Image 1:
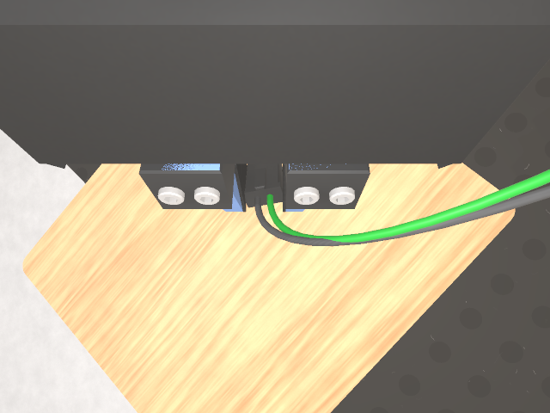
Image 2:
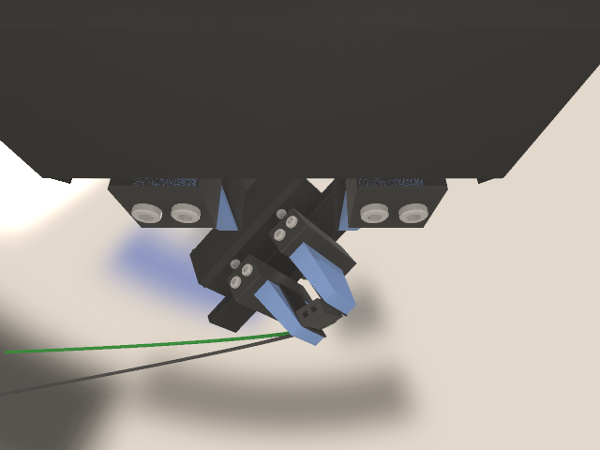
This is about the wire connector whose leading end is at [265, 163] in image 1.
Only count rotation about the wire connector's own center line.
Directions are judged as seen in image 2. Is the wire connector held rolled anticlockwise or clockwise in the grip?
Clockwise
